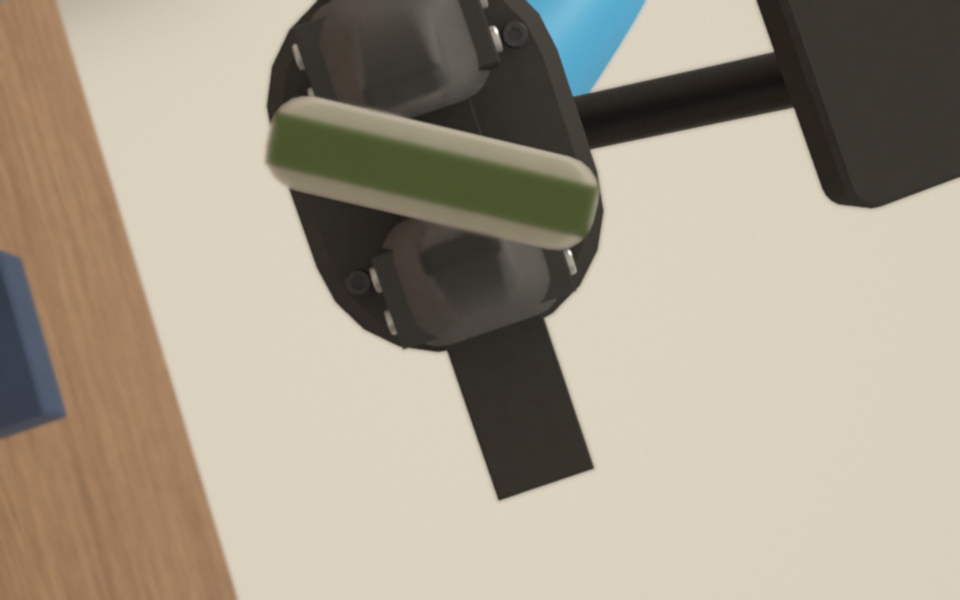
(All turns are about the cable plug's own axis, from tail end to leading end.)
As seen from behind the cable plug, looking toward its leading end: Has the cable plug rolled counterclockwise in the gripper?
Yes
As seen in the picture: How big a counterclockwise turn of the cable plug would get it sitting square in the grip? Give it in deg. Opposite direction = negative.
+32
